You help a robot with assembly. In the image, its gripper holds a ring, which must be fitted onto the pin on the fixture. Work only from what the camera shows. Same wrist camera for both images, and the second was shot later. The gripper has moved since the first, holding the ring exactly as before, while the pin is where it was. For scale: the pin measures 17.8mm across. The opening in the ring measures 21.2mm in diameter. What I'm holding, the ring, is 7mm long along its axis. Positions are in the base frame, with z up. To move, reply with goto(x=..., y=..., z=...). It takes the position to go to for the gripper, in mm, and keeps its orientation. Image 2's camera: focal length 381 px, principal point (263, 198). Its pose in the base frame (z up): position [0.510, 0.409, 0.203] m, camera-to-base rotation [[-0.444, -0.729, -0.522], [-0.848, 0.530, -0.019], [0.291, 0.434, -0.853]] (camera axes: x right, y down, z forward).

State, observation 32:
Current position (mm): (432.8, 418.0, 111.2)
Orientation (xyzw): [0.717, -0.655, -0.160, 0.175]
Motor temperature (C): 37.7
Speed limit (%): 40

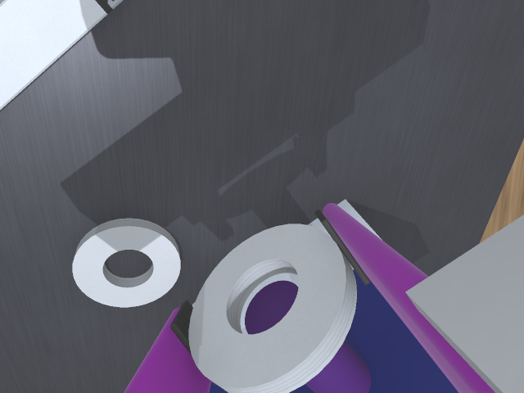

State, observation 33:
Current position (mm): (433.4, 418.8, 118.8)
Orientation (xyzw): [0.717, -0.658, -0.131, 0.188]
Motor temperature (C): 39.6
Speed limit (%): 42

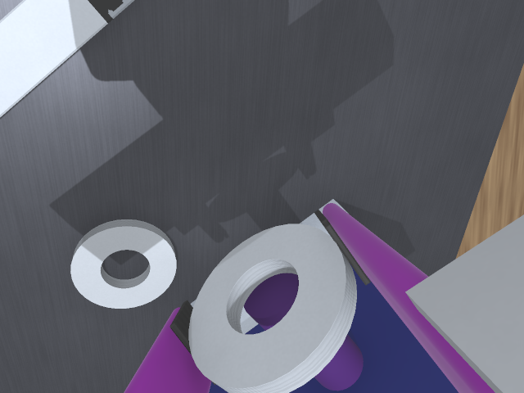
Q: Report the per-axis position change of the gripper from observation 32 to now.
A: (0.6, 0.8, 7.6)
